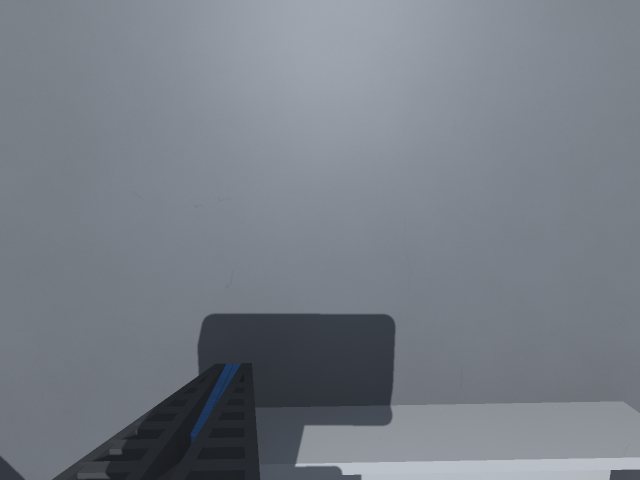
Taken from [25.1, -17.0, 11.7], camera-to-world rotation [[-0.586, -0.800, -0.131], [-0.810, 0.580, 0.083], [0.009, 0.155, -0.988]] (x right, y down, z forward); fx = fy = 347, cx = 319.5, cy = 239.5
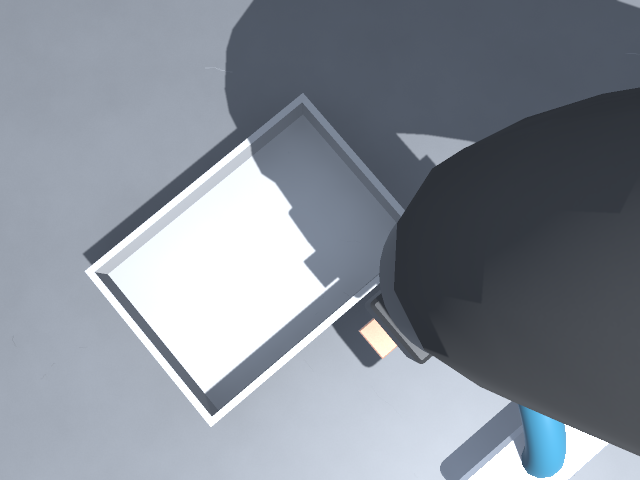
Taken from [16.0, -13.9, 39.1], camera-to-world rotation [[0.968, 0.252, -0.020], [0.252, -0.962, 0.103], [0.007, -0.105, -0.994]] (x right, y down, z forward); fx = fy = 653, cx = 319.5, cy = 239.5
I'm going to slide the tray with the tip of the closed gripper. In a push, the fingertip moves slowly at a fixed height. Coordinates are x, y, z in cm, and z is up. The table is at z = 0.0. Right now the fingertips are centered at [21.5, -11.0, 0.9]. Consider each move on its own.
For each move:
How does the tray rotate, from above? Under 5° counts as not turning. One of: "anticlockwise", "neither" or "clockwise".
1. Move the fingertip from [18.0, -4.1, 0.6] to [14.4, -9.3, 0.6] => neither
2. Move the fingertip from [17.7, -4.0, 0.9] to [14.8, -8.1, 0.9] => neither
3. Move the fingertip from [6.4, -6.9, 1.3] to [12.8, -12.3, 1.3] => neither
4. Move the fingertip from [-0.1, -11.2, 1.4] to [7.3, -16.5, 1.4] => anticlockwise
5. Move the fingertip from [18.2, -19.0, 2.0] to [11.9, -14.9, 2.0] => clockwise
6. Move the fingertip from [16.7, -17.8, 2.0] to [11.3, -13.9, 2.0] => clockwise
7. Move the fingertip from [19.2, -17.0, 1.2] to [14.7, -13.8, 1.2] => neither
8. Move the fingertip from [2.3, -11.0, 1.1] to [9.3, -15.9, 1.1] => anticlockwise
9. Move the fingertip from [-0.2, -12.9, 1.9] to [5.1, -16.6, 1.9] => anticlockwise
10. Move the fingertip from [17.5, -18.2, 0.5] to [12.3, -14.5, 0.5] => clockwise
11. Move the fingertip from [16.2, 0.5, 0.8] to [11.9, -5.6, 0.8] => anticlockwise
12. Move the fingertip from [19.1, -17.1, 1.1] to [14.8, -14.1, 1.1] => neither
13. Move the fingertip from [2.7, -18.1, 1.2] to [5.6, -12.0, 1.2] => clockwise
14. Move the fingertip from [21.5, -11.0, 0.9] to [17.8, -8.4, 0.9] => anticlockwise
